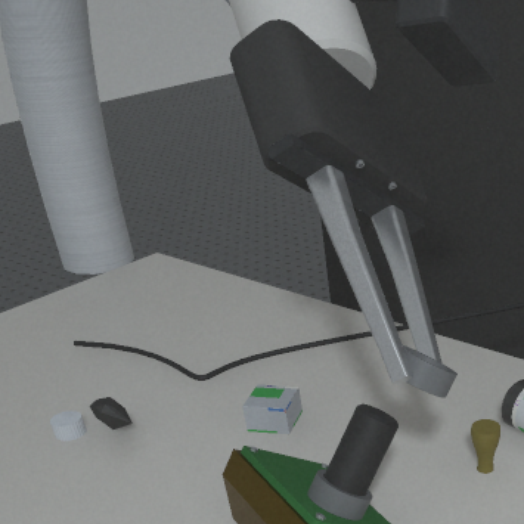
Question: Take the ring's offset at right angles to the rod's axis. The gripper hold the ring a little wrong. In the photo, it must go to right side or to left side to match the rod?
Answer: Left side
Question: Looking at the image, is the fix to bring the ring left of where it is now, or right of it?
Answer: The fix is to bring it left.
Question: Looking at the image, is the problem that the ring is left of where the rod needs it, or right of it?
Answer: It's right of it.
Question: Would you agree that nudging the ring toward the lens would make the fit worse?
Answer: Yes
